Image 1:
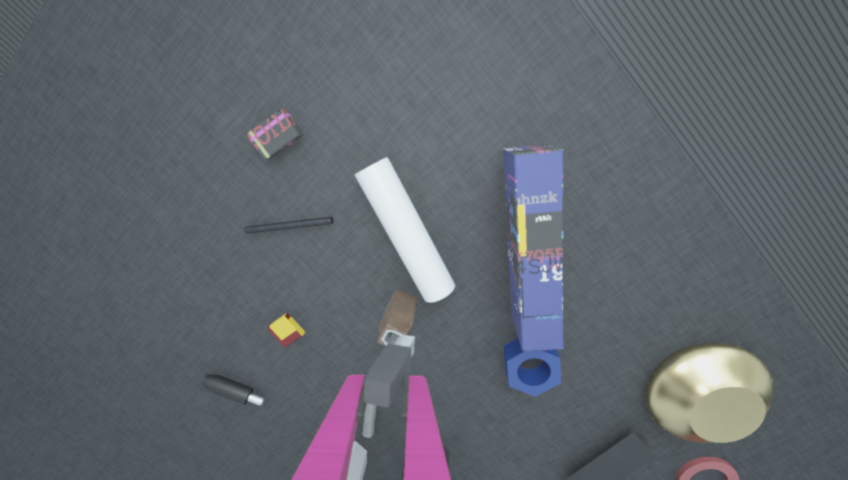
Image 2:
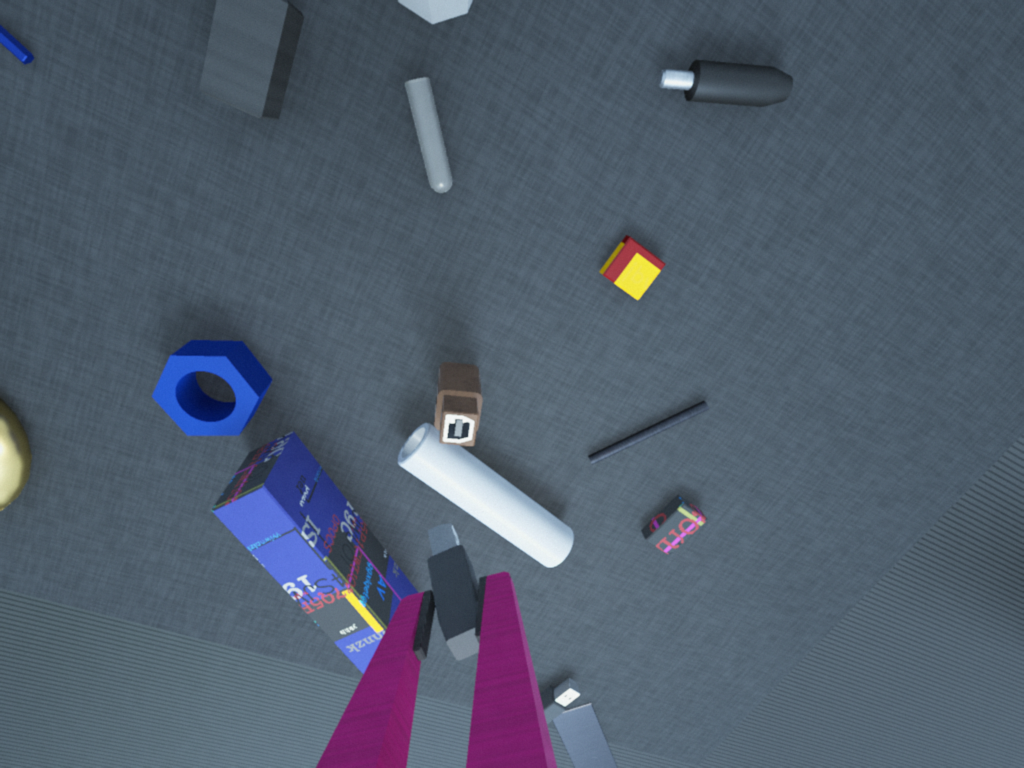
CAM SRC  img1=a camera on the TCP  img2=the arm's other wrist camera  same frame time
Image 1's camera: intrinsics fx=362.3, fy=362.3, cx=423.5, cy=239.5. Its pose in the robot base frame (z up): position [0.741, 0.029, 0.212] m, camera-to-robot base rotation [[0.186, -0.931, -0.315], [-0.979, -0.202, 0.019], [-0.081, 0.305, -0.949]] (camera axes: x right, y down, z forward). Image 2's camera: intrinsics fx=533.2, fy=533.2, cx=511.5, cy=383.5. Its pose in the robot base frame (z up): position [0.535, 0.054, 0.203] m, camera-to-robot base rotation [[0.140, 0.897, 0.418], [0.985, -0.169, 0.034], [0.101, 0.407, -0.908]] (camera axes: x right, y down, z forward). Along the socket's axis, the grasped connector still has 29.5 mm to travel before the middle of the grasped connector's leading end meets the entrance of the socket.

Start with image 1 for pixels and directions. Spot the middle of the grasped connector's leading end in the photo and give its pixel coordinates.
(406, 343)
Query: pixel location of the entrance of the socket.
(391, 338)
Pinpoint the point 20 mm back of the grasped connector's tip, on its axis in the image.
(393, 365)
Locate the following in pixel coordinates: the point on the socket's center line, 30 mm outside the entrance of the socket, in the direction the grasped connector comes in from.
(381, 374)
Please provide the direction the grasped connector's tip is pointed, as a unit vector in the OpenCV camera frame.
[0.22, -0.18, 0.96]
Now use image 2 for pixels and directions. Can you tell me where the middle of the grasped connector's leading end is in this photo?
(443, 533)
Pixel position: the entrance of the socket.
(458, 429)
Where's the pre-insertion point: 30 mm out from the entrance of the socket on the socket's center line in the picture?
(459, 478)
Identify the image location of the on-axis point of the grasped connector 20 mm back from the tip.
(455, 583)
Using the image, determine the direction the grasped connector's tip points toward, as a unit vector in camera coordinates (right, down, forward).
[-0.27, -0.46, 0.85]
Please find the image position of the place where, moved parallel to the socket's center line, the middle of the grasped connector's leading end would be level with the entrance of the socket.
(444, 479)
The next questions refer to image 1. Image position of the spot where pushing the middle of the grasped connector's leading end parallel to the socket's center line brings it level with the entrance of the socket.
(413, 311)
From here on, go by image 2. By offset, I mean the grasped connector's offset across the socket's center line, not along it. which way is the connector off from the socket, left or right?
left
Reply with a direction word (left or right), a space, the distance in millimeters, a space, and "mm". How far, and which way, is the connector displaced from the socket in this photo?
left 5.0 mm
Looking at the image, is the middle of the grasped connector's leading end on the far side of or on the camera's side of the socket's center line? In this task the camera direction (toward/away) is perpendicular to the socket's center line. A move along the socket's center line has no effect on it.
Far side
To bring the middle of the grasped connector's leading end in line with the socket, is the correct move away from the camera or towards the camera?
Towards
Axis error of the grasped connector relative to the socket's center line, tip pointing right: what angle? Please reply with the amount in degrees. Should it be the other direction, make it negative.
-10
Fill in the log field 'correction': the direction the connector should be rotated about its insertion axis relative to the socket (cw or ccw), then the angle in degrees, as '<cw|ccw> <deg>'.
cw 26
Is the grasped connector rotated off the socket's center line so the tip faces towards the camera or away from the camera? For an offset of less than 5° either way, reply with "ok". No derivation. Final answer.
ok
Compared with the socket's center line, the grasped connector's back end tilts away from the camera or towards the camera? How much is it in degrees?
4° away
